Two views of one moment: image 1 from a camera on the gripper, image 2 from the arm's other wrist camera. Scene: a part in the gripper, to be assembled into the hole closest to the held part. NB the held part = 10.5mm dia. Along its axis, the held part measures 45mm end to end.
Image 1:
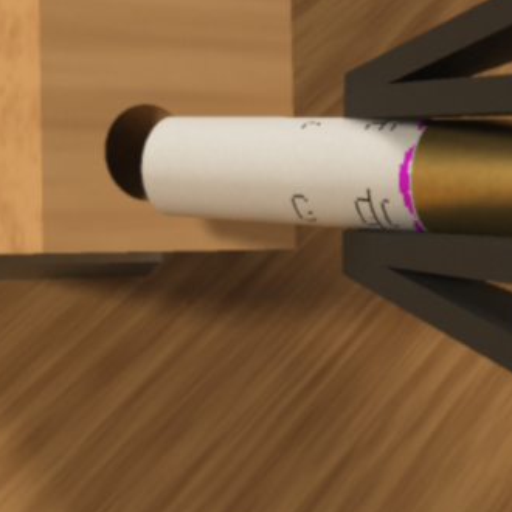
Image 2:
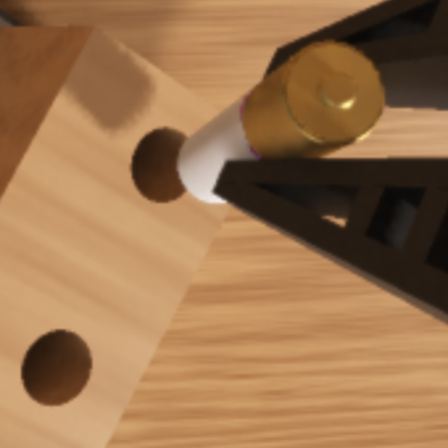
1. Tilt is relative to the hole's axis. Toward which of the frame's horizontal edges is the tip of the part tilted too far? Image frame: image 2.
Toward the bottom edge
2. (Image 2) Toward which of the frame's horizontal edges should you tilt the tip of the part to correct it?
Toward the top edge
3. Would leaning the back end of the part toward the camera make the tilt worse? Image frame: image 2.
Yes
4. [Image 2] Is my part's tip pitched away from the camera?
Yes.
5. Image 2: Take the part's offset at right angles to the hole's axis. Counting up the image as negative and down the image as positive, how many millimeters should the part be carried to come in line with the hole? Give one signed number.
+1.3 mm
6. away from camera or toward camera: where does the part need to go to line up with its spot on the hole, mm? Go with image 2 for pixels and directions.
toward camera, 2.6 mm
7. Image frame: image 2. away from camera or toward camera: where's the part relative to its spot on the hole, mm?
away from camera, 2.6 mm
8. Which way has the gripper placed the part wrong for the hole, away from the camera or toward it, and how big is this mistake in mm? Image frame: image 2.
Away from the camera, 2.6 mm.
